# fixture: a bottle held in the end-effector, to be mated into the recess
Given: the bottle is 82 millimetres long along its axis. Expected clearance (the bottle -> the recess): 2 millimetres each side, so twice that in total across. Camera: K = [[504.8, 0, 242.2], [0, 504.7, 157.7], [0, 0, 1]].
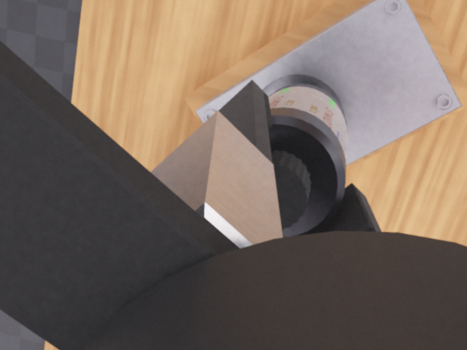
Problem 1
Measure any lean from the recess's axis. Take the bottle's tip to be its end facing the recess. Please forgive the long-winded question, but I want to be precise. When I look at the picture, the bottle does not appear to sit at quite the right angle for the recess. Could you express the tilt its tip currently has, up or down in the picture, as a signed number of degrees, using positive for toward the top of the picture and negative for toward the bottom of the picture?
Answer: -2°

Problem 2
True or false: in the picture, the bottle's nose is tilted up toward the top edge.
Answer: False

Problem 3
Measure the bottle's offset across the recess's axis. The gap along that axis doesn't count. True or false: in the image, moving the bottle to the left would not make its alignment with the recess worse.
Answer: True

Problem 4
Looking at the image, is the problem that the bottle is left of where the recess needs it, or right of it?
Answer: It's right of it.

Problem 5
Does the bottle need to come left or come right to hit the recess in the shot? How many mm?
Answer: Left, 2.4 mm

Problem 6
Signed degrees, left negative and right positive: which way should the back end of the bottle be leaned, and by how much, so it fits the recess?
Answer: +3°

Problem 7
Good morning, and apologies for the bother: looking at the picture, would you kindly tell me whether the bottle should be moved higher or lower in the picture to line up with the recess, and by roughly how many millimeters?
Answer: Lower, by 0.8 mm

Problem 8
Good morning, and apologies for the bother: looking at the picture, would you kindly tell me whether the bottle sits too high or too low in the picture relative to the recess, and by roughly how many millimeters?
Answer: Too high, by 0.8 mm

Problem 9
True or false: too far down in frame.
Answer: False
